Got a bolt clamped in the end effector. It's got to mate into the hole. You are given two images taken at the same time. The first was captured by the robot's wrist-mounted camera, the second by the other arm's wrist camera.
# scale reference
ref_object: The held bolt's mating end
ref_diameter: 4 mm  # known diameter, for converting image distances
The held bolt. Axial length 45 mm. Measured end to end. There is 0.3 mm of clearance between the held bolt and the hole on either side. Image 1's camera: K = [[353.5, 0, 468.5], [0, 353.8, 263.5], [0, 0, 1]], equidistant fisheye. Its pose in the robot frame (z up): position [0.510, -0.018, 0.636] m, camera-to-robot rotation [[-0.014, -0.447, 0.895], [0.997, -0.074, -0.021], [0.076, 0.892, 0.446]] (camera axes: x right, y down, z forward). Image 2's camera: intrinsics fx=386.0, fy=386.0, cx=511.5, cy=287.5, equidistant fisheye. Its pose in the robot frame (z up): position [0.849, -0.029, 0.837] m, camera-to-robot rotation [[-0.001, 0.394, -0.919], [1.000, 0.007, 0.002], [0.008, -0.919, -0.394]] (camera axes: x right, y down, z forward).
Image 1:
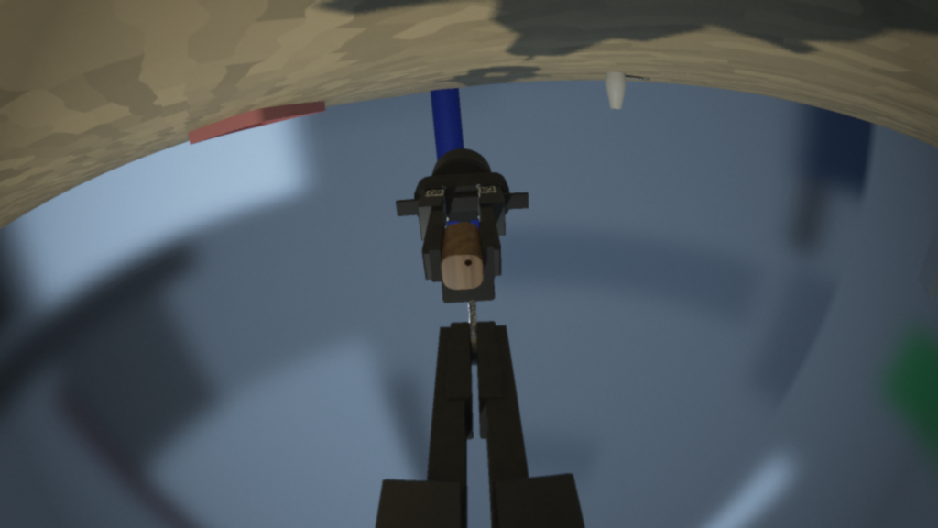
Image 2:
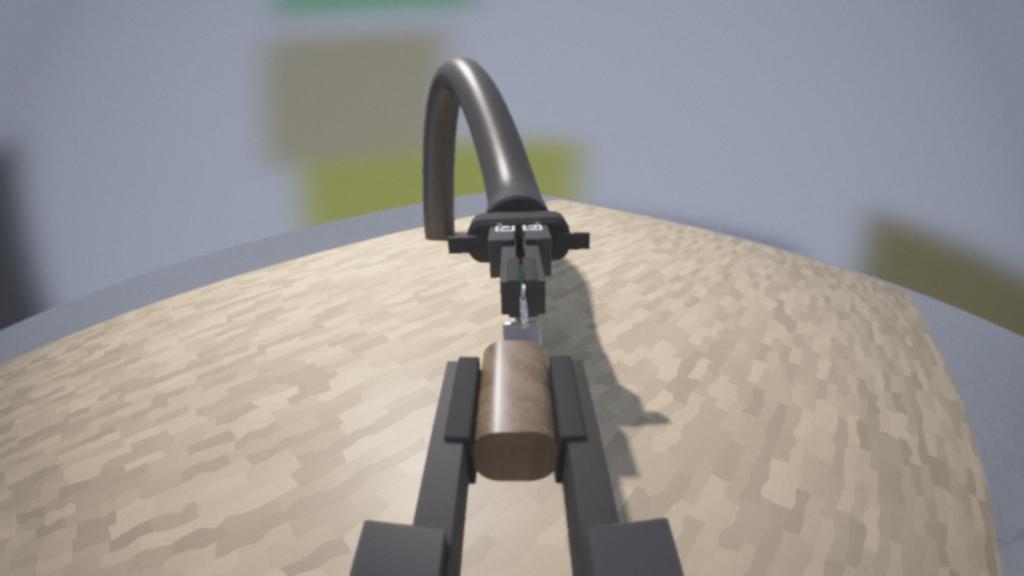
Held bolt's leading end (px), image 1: [472, 303]
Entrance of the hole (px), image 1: [468, 262]
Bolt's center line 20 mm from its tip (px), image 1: [473, 325]
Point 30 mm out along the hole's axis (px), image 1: [469, 289]
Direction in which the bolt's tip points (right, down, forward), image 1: [-0.01, -0.46, 0.89]
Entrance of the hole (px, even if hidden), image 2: [524, 377]
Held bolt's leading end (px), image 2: [525, 325]
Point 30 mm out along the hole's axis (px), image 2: [523, 339]
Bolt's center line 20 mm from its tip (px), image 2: [523, 308]
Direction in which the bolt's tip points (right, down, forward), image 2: [0.00, 0.40, -0.92]
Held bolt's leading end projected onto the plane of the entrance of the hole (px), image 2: [527, 377]
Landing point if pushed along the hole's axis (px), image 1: [470, 262]

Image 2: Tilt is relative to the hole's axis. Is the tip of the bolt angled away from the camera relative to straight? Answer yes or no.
no

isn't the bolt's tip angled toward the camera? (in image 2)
yes
